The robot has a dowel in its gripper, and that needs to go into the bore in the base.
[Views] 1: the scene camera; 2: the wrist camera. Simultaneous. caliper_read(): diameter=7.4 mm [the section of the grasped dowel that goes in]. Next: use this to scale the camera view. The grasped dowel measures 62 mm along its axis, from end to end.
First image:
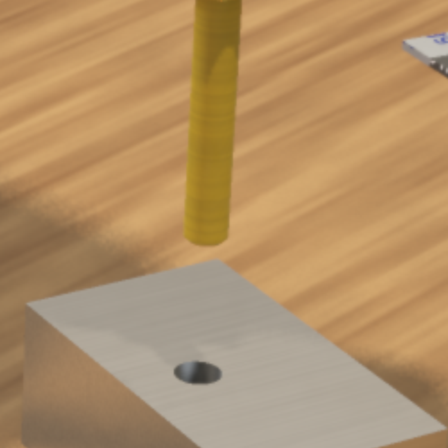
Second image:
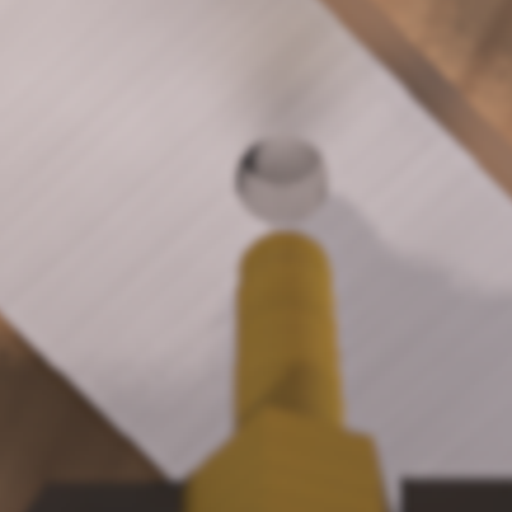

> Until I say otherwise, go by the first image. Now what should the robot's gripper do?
It's lined up and straight, so slide it straight in.
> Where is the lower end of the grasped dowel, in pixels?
(205, 238)
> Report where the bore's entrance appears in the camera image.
(198, 372)
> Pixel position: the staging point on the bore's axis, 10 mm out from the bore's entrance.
(201, 319)
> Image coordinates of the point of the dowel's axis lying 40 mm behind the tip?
(218, 8)
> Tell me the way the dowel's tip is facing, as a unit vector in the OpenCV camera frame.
[-0.03, 0.87, 0.50]
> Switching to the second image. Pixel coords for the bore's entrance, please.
(282, 180)
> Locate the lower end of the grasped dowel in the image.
(284, 272)
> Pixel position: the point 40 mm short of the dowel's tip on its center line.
(290, 480)
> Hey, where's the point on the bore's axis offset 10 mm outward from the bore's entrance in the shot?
(282, 214)
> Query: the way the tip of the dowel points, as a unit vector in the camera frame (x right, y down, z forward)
[0.01, -0.27, 0.96]
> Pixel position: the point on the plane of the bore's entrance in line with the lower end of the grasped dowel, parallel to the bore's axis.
(283, 181)
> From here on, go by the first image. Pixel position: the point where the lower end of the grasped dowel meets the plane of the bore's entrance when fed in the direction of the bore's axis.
(197, 372)
